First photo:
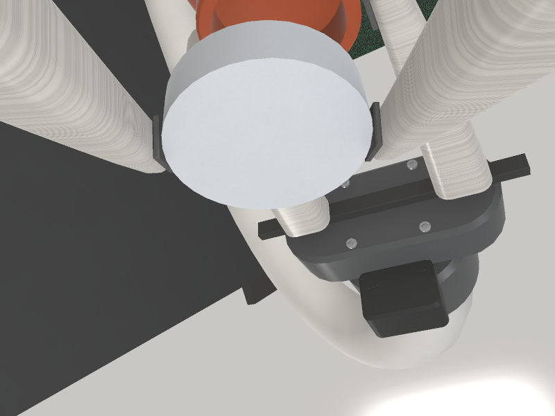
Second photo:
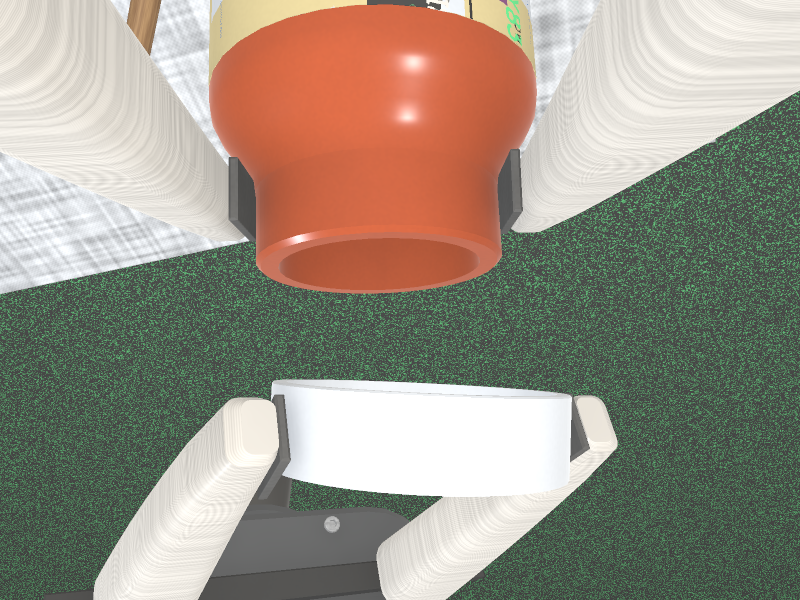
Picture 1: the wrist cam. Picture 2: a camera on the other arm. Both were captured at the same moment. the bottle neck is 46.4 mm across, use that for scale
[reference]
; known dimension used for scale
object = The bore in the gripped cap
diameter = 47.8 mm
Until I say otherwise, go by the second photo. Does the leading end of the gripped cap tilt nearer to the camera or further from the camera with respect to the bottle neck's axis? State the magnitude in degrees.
7 degrees nearer
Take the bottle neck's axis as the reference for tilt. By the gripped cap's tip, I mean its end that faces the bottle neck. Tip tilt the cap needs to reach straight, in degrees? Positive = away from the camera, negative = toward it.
+7°
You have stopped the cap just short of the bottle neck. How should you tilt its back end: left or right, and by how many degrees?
Right, 5°
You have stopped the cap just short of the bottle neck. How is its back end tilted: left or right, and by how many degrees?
Left, 5°
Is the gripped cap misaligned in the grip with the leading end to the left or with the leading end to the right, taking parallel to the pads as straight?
Right
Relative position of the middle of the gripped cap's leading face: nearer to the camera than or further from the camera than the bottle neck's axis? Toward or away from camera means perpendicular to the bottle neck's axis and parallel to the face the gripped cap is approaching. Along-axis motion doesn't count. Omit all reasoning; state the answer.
Nearer
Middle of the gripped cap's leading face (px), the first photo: (265, 108)
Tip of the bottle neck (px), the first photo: (278, 29)
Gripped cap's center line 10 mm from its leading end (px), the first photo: (267, 134)
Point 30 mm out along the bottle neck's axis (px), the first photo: (284, 113)
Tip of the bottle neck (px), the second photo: (379, 267)
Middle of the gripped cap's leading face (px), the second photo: (420, 387)
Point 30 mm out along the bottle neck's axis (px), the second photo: (385, 427)
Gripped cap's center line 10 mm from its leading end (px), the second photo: (418, 443)
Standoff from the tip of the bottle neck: 23.2 mm
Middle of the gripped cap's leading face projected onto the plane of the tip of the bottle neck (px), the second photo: (415, 261)
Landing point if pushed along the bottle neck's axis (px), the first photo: (262, 45)
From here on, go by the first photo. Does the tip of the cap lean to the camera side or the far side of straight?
It leans to the far side, by 9°.
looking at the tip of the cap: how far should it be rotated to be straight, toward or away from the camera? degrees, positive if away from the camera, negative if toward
-9°
